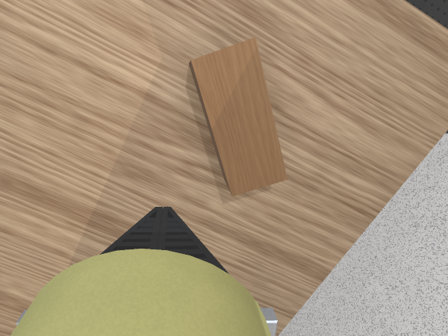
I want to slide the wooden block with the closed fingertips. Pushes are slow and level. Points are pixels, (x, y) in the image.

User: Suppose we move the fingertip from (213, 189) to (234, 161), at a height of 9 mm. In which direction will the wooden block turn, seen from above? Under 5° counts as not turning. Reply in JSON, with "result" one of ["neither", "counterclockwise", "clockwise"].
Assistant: {"result": "counterclockwise"}
